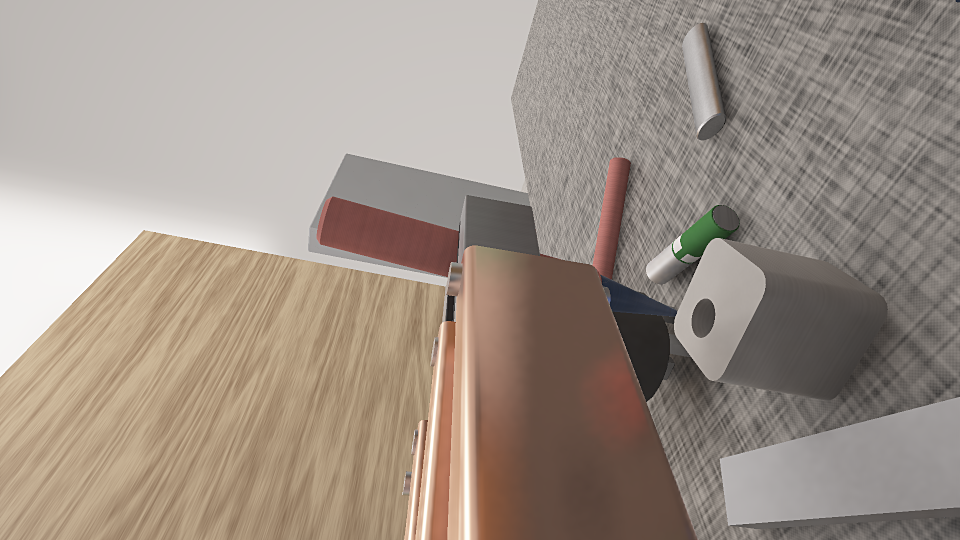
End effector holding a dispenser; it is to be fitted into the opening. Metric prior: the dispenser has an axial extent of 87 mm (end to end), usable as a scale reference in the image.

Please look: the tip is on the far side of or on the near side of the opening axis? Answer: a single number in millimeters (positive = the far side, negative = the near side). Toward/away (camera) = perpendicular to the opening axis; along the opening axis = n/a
0
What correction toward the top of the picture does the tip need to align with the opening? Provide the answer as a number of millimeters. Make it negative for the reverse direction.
0
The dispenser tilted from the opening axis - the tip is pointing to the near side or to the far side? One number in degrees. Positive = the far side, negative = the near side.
3
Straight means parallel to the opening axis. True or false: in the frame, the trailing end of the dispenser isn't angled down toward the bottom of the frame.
True
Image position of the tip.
(674, 313)
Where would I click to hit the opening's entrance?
(702, 318)
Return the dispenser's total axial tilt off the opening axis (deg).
5 degrees
